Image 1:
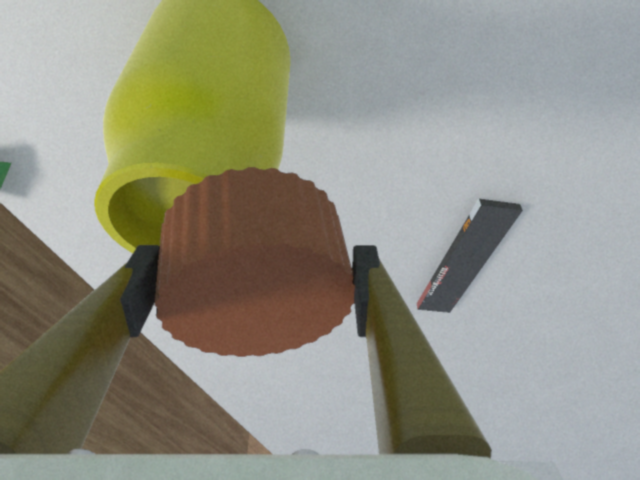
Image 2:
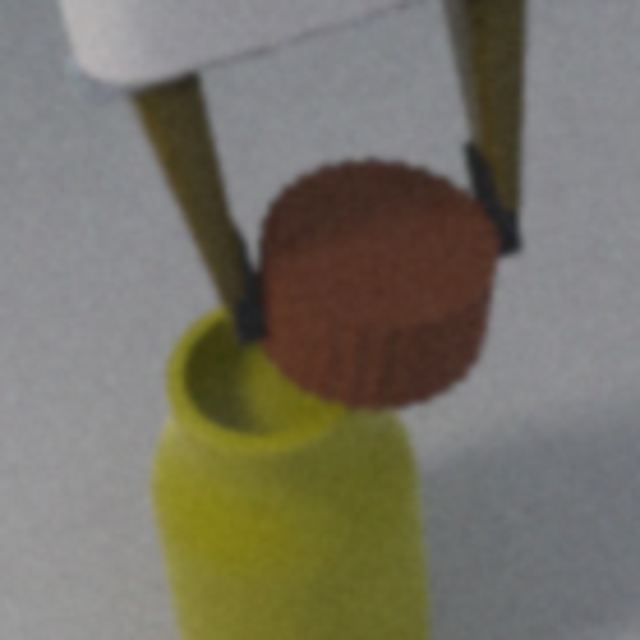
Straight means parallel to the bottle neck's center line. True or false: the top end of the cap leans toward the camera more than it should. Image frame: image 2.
False
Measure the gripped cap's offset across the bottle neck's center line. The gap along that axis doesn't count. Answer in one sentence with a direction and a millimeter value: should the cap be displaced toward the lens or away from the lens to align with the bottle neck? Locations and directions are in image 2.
It should be displaced 6.3 mm toward the lens.
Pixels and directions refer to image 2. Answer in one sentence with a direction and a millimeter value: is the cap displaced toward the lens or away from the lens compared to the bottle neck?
It is displaced 6.3 mm away from the lens.
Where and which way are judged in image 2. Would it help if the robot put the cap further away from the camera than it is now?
No
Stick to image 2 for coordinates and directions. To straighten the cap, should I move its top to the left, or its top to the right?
Top to the left
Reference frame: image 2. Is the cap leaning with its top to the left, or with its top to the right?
Top to the right
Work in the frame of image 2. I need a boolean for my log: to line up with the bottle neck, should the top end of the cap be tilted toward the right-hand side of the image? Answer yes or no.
no
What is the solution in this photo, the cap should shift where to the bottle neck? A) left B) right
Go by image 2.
A
